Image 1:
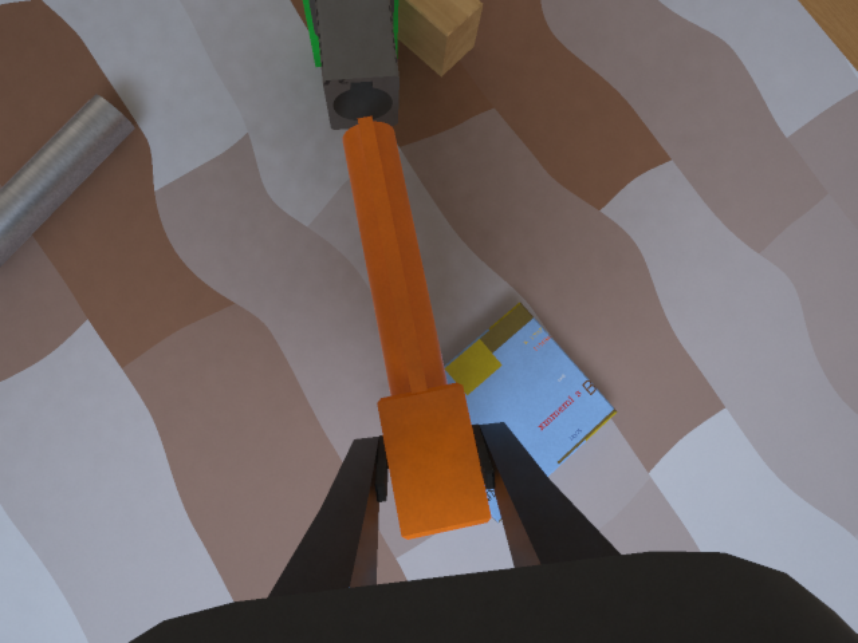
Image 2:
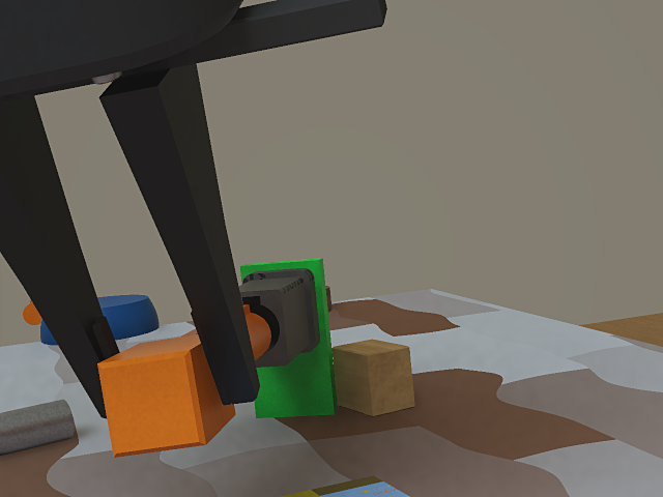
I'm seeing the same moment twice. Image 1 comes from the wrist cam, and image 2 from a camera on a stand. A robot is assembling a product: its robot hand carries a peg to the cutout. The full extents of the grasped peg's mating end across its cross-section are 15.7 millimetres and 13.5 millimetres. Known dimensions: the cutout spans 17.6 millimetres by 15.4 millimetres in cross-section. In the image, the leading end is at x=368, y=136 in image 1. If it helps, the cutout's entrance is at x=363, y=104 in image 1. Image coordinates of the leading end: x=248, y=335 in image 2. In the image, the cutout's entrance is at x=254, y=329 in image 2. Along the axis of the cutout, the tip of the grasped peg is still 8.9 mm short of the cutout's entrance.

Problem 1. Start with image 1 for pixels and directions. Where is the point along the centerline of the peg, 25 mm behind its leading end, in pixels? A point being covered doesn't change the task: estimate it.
x=386, y=226
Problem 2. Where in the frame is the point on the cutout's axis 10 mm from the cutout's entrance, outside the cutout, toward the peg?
x=366, y=140
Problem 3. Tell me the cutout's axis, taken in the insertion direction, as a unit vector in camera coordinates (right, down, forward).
[-0.12, -0.98, 0.18]
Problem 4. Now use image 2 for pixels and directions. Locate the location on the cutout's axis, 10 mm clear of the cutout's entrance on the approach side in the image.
x=245, y=335
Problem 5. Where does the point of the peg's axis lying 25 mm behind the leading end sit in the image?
x=229, y=349
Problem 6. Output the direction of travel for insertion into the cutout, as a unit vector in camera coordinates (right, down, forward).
[0.19, -0.10, 0.98]
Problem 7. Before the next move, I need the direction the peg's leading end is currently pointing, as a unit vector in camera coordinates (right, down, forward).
[0.12, -0.06, 0.99]
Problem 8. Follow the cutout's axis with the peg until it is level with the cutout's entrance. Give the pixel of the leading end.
x=256, y=330
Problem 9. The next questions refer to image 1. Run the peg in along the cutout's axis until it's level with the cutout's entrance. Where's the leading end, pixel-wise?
x=365, y=105
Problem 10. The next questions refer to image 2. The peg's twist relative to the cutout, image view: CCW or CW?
CCW
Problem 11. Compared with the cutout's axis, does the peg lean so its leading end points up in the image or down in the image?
Down
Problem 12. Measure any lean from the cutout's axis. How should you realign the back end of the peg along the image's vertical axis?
Tilt it down
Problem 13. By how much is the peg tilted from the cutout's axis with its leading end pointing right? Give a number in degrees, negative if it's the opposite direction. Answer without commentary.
-4
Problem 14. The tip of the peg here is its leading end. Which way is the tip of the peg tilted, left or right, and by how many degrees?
Left, 4 degrees
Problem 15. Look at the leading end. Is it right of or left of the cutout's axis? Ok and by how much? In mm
0.5 mm right
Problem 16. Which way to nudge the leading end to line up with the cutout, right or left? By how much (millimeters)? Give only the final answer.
0.5 mm left
